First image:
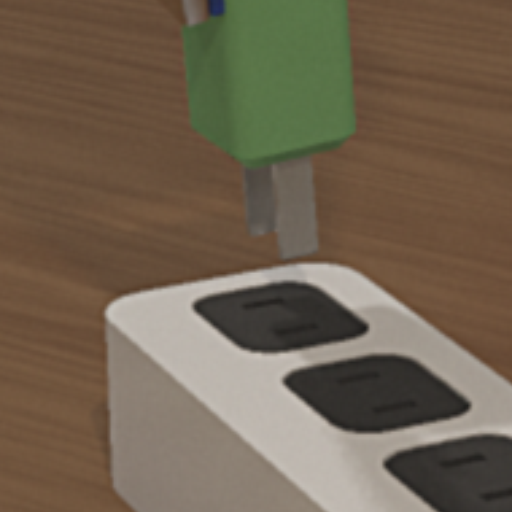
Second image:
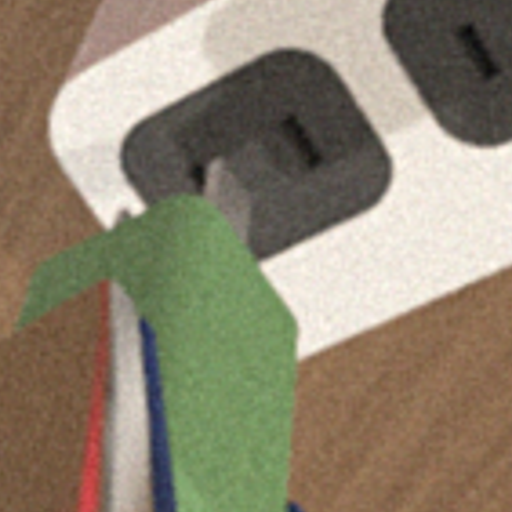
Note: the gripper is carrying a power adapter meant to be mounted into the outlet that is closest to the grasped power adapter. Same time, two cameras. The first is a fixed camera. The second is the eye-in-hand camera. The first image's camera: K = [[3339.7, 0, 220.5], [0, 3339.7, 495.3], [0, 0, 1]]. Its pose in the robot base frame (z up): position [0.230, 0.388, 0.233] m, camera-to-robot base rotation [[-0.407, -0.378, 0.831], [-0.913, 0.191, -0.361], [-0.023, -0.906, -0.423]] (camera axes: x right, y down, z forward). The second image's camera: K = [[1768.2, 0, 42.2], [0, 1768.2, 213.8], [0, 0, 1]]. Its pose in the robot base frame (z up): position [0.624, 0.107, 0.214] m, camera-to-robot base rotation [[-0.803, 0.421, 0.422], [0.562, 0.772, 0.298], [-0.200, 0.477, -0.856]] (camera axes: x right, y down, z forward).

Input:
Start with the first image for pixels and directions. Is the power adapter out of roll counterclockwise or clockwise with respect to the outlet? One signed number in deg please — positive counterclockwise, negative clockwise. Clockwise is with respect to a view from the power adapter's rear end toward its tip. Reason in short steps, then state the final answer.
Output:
Across its tip, its midline runs from (264, 248) to (299, 239)
Matched to the outlet, that would run from (264, 248) to (299, 239)
So it's rolled about 0°
So: 0
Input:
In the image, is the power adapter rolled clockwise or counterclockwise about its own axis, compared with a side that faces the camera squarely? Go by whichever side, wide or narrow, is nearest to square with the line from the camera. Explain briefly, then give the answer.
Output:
Across its tip, its midline runs from (264, 248) to (299, 239)
Square to the camera, that would run from (263, 245) to (301, 242)
So it's rolled about 23° counterclockwise
So: counterclockwise
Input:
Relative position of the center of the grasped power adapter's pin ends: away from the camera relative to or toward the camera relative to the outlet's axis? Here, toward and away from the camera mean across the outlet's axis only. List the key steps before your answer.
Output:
The first image: tip at (282, 244), outlet at (279, 316)
The second image: tip at (183, 204), outlet at (254, 165)
Let g be the gap along the axis, d the offset away from the first image's camera, and s the offset to the right in the first image
s ≈ 0.6 mm
In the first image it looks 11.8 mm out along the axis: 0.93 g + 0.37 d = 11.8
In the second image it looks -6.8 mm across the axis (right is positive): -0.95 d - 0.3 s = -6.8
Solving: g = 9.9 mm, d = 7.0 mm
So: away
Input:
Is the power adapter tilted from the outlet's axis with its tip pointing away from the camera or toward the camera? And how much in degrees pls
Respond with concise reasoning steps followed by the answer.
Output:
Tip at (282, 244)
30 mm back along its center line: (268, 69)
If it were straight, that would be at (279, 67)
The difference has a component of 1.4 px toward the camera
At about 1.93 px/mm, that's 1.4 / 1.93 = 0.7 mm
Its rear end leans asin(0.7 / 30) = 1° that way, so its tip points away from the camera
So: away, 1°
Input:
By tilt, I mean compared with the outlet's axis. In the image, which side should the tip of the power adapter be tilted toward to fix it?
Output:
Left
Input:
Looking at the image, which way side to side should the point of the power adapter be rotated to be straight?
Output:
Left
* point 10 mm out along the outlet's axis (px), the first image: (278, 258)
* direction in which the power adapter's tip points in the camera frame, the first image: [0.08, 0.89, 0.44]
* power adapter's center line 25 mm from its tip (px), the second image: (158, 334)
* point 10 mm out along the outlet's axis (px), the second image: (245, 206)
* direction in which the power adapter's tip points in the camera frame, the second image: [0.17, -0.53, 0.83]
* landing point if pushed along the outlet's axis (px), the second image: (194, 164)
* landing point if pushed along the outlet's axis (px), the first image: (283, 300)
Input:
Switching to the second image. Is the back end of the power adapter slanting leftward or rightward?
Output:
It slants rightward.
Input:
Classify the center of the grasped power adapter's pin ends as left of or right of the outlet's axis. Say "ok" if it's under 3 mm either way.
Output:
left
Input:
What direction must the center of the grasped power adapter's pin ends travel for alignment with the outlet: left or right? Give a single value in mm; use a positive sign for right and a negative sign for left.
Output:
6.8
